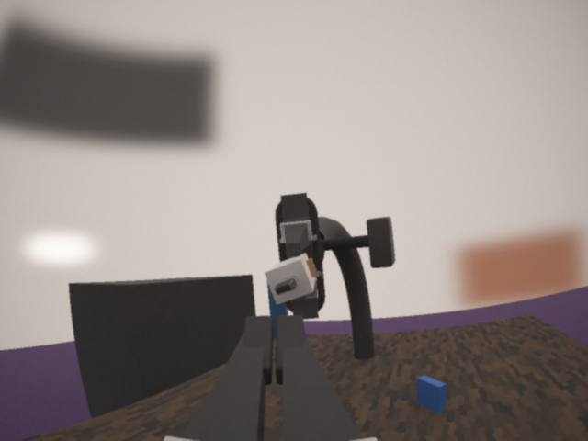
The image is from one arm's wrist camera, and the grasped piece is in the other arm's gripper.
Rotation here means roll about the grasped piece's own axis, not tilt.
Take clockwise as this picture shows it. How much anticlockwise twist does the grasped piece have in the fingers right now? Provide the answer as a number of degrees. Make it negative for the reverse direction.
+15.3
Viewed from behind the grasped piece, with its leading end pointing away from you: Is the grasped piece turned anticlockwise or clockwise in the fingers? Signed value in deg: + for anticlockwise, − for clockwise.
-15.3
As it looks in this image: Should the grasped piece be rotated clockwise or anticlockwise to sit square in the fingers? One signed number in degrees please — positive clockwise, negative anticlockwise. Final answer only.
+15.3
